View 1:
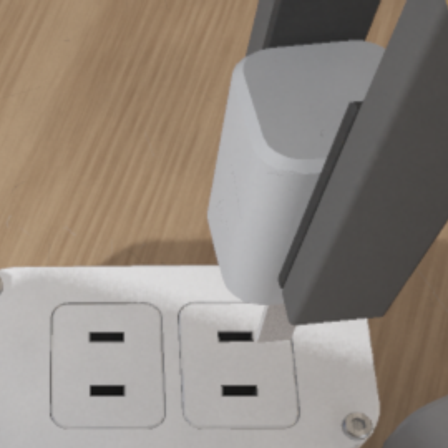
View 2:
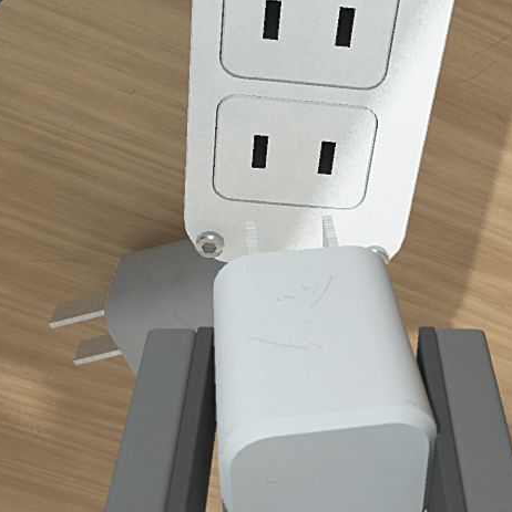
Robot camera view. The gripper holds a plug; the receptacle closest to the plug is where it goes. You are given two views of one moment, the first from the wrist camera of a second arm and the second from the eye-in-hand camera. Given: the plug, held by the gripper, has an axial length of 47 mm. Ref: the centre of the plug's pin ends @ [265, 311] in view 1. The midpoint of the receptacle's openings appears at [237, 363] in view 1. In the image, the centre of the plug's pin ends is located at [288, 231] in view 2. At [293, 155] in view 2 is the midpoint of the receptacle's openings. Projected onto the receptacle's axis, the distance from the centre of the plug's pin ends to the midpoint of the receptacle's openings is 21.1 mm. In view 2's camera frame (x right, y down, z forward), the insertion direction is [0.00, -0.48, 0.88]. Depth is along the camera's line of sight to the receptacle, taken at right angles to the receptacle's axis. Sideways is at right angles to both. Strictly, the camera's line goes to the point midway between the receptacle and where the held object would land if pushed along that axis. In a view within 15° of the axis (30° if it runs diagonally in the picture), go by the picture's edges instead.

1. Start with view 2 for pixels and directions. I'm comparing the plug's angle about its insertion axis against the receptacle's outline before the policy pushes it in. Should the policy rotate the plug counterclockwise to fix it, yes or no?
No.
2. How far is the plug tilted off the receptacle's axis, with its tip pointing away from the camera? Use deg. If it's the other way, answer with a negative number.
0
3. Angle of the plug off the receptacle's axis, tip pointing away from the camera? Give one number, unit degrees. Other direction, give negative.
0
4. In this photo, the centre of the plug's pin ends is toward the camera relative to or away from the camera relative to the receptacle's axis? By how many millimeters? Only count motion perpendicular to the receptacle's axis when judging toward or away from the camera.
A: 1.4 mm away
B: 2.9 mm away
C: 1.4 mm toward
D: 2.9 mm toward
A
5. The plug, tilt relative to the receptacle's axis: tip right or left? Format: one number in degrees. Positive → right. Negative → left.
-8
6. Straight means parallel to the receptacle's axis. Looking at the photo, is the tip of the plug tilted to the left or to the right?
To the left.
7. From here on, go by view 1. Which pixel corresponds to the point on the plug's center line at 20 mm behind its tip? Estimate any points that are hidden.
[288, 236]
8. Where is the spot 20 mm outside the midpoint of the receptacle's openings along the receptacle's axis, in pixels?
[256, 314]
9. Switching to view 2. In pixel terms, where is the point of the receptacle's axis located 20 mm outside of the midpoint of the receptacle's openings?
[290, 221]
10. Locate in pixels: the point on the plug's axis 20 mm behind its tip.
[302, 319]
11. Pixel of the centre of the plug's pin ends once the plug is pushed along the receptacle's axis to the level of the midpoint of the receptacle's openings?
[292, 161]
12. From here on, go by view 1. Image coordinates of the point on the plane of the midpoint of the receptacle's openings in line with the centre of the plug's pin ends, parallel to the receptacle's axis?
[244, 363]
